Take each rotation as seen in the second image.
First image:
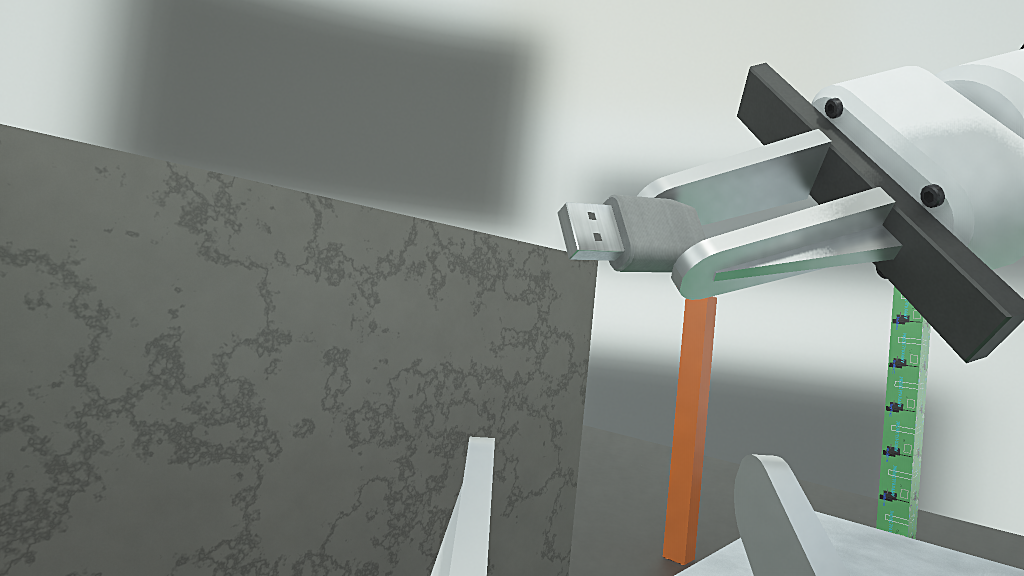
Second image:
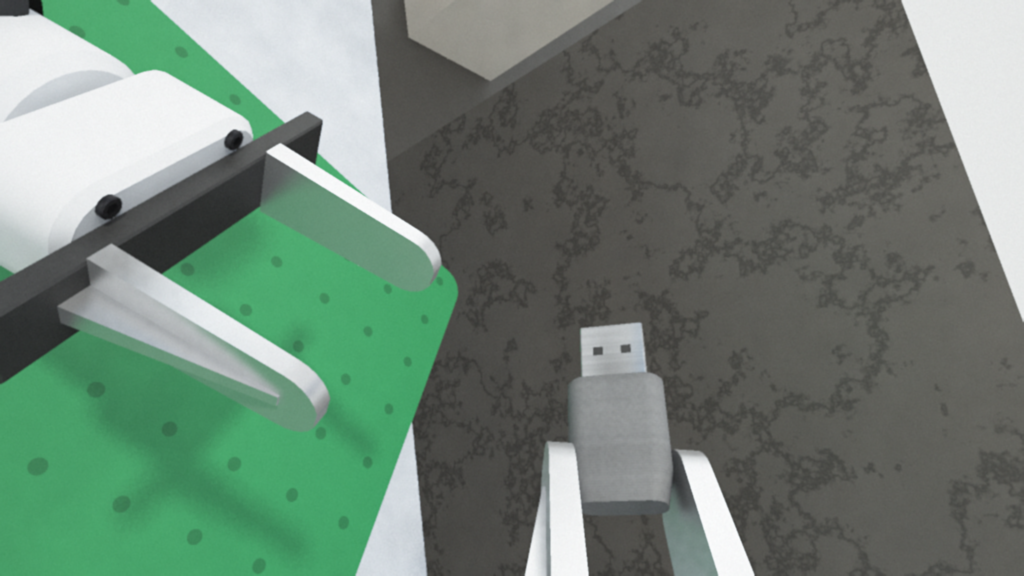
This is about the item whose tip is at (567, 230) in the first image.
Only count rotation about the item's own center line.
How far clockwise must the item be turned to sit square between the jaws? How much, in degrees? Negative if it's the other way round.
17.1

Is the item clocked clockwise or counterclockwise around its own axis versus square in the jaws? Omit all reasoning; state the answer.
Counterclockwise
